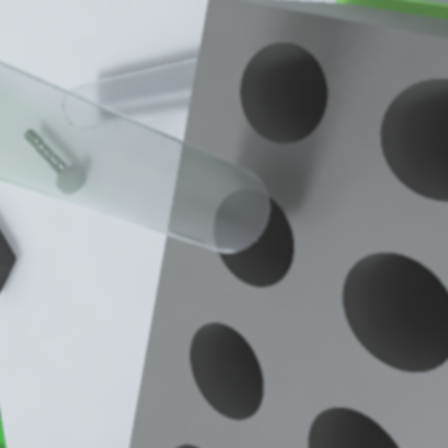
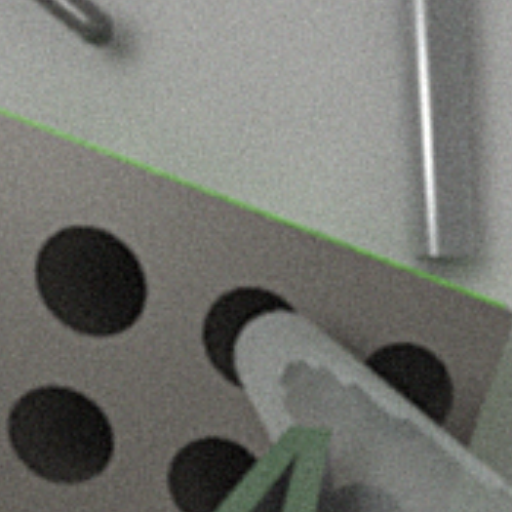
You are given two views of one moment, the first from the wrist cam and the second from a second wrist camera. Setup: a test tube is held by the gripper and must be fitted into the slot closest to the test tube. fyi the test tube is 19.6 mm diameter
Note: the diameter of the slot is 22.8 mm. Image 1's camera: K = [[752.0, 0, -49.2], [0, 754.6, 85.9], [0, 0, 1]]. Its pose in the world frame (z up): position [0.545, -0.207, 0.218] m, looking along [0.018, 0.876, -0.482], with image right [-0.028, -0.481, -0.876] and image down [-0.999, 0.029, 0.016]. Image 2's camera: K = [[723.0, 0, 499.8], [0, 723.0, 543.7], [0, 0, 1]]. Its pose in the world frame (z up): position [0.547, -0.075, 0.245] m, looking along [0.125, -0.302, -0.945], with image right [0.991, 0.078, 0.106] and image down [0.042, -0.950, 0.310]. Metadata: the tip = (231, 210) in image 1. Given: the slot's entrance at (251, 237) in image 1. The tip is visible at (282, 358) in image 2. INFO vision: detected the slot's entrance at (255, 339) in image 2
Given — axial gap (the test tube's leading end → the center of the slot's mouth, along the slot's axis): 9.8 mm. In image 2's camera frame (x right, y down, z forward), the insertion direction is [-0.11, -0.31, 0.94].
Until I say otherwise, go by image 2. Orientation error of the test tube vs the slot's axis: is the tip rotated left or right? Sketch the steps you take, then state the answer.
Tip at (282, 358)
50 mm back along its center line: (334, 422)
If it were straight, that would be at (222, 381)
The difference has a component of 104.3 px right
At about 6.69 px/mm, that's 104.3 / 6.69 = 15.6 mm
Its back end leans asin(15.6 / 50) = 18° that way, so its tip points left
Final answer: left
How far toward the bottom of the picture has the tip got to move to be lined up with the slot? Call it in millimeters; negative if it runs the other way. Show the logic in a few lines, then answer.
Tip at (282, 358), slot at (255, 339)
Gap along the axis ≈ 9.8 mm
Pushed straight in, it lands at (290, 355)
Its miss has a component of 16.2 px toward the bottom of the picture
Scale that way ≈ 4.61 px/mm
Offset = 16.2 / 4.61 = 3.5 mm
Final answer: -3.5
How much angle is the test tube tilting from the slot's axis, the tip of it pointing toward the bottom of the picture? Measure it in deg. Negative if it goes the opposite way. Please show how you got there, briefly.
Tip at (282, 358)
50 mm back along its center line: (334, 422)
If it were straight, that would be at (222, 381)
The difference has a component of 45.0 px toward the bottom of the picture
At about 6.63 px/mm, that's 45.0 / 6.63 = 6.8 mm
Its back end leans asin(6.8 / 50) = 8° that way, so its tip points toward the top of the picture
Final answer: -8
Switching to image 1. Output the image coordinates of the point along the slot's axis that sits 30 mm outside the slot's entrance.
(156, 253)
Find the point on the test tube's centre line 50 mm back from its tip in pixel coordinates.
(79, 151)
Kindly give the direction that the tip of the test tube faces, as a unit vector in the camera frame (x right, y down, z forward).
[0.78, 0.31, 0.54]
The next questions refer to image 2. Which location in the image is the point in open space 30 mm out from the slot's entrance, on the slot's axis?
(220, 346)
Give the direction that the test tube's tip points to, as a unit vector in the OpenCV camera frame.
[-0.41, -0.41, 0.82]
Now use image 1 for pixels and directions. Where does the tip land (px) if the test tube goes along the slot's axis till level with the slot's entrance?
(261, 206)
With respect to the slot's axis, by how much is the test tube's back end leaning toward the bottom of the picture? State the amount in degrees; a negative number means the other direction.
-17
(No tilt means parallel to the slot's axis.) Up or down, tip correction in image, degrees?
Up 17°
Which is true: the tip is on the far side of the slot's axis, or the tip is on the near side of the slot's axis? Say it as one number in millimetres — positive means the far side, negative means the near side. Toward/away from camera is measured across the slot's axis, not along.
-4.7
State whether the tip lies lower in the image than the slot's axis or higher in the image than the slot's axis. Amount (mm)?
higher, 6.8 mm
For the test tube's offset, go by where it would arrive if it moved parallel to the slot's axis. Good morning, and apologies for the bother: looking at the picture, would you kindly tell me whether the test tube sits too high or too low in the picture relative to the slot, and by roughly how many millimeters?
Too high, by 6.8 mm
